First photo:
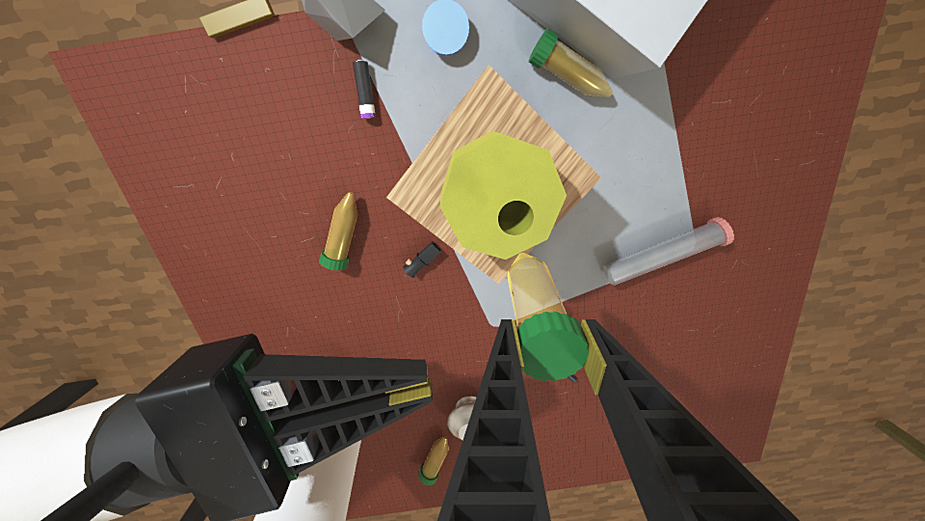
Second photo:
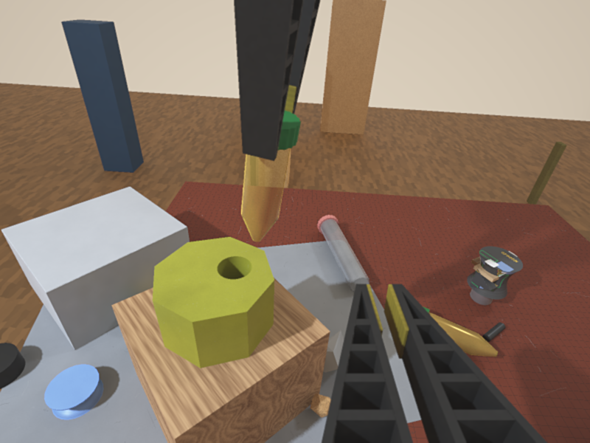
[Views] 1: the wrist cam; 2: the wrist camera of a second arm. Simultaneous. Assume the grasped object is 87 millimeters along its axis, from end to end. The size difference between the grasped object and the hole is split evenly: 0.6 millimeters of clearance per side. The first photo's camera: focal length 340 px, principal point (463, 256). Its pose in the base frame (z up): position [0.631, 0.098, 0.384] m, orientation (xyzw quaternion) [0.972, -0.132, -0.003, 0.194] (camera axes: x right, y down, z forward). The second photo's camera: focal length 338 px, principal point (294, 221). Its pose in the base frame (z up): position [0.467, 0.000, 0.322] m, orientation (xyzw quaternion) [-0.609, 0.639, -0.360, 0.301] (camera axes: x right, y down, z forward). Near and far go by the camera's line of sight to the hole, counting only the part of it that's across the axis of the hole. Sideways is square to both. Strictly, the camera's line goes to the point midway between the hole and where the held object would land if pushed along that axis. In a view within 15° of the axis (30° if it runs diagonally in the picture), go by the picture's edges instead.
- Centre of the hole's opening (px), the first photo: (515, 218)
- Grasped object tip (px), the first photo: (522, 257)
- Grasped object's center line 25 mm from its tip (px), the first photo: (528, 277)
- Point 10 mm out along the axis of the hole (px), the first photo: (518, 222)
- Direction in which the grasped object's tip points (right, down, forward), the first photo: [0.00, -0.49, 0.87]
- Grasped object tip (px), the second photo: (256, 238)
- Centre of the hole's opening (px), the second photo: (234, 267)
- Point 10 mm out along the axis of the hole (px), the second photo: (234, 257)
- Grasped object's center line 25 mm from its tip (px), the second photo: (260, 210)
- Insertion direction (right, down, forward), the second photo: [-0.05, 0.83, 0.56]
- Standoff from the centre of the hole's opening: 30.3 mm
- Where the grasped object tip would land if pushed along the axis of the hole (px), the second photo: (257, 271)
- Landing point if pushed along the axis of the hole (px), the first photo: (514, 241)
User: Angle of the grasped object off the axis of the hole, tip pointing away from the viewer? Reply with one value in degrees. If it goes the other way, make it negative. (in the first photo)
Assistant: -5
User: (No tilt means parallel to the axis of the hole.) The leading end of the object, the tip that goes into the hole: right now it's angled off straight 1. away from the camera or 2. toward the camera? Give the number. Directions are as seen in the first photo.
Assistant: 2
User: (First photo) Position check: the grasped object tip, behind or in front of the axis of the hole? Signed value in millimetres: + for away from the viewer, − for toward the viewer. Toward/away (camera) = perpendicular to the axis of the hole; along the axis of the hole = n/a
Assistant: +14.7
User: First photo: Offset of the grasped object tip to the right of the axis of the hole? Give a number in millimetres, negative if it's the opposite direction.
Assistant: -9.7
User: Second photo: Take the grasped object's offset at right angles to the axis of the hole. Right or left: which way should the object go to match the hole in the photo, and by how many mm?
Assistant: Left, 16.6 mm
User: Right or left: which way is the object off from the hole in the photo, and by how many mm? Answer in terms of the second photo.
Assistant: Right, 16.6 mm
